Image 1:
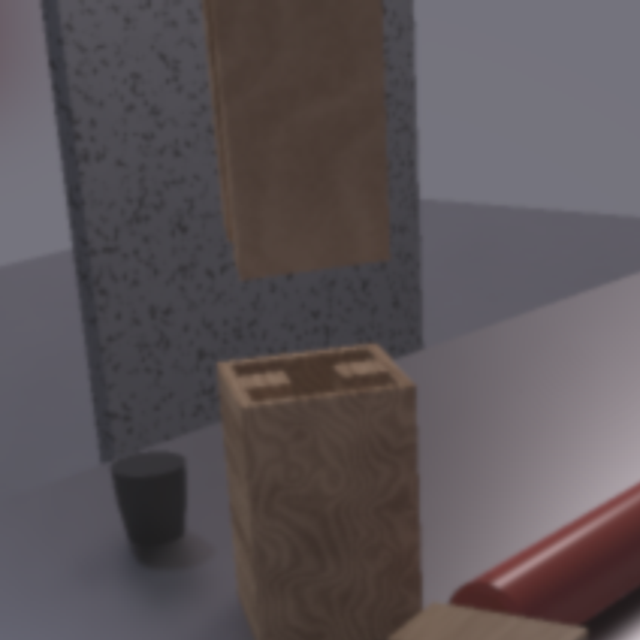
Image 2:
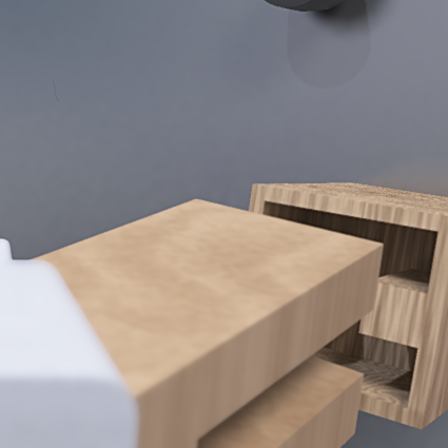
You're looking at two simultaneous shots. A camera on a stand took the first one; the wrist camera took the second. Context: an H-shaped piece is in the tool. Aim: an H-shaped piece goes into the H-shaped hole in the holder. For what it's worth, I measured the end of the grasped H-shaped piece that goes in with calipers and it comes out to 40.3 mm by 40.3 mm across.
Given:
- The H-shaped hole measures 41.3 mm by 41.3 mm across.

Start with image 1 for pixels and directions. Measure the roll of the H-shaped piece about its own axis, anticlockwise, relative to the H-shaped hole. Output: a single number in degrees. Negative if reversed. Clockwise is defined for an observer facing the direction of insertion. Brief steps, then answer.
Across its tip, its midline runs from [231, 251] to [376, 232]
Matched to the H-shaped hole, that would run from [232, 252] to [375, 231]
So it's rolled about 2° clockwise
Final answer: -2

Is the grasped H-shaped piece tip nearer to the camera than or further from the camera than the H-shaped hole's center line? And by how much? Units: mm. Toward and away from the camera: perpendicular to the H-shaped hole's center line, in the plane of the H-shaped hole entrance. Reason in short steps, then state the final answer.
Image 1: tip at [304, 242], H-shaped hole at [312, 373]
Image 2: tip at [272, 311], H-shaped hole at [332, 299]
Let g be the gap along the axis, d the offset away from image 1's camera, and s the offset to the right in image 1
s ≈ 0.1 mm
In image 1 it looks 35.6 mm out along the axis: 0.96 g + 0.26 d = 35.6
In image 2 it looks -1.0 mm across the axis (down is positive): -0.77 d + 0.63 s = -1.0
Solving: g = 36.7 mm, d = 1.4 mm
Final answer: further, 1.4 mm

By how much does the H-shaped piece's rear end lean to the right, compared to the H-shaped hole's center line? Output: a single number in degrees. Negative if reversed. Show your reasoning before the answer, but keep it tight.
Tip at [304, 242]
50 mm back along its center line: [291, 52]
If it were straight, that would be at [291, 45]
The difference has a component of 0.7 px to the left
At about 3.88 px/mm, that's 0.7 / 3.88 = 0.2 mm
Its rear end leans asin(0.2 / 50) = 0° that way
Final answer: 0

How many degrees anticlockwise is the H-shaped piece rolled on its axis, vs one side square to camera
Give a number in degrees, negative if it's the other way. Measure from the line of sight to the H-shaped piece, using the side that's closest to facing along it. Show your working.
Across its tip, its midline runs from [231, 251] to [376, 232]
Square to the camera, that would run from [231, 248] to [377, 235]
So it's rolled about 7° anticlockwise
Final answer: 7

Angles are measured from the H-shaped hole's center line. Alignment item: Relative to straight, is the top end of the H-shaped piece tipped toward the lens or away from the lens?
The top end is tipped 11° toward the lens.

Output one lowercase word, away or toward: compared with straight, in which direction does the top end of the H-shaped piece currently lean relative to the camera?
toward
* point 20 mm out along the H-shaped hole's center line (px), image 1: [307, 303]
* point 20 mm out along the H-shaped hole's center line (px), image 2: [300, 308]
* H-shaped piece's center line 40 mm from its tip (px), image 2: [167, 376]
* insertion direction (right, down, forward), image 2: [0.64, -0.01, 0.77]
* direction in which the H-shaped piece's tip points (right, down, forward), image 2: [0.68, -0.19, 0.71]
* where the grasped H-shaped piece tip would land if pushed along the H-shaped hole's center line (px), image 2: [334, 294]
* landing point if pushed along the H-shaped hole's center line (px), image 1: [312, 372]

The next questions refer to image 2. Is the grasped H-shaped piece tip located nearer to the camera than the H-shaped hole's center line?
yes

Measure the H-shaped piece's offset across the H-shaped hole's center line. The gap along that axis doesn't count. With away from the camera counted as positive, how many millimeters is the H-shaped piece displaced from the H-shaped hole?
-1.0 mm
